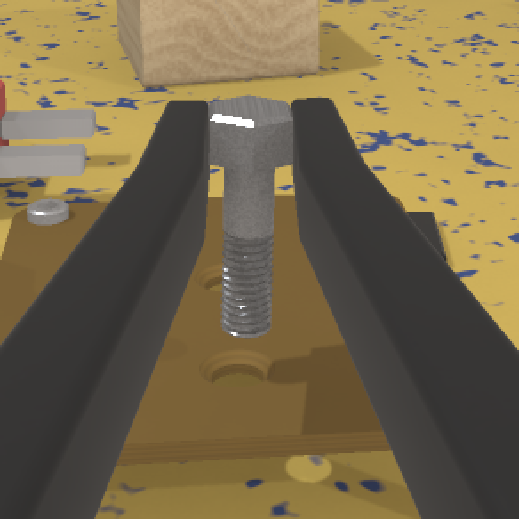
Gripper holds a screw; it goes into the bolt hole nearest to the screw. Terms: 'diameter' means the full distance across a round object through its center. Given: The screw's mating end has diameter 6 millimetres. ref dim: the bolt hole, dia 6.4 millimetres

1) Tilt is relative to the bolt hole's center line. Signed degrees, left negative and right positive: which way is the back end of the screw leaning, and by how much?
+2°

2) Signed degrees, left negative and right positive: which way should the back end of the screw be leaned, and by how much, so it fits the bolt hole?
-2°

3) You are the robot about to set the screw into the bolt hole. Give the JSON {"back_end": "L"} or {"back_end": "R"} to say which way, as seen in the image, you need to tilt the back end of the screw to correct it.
{"back_end": "L"}

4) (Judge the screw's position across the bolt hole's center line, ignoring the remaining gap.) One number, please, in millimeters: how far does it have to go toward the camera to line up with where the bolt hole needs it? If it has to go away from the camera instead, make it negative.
-2.1 mm

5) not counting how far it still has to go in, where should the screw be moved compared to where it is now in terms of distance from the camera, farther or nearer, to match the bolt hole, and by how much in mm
farther, 2.1 mm

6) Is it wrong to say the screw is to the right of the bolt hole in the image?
No

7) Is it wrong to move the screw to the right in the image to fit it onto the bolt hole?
Yes

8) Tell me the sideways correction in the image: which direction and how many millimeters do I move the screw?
Left, 1.1 mm
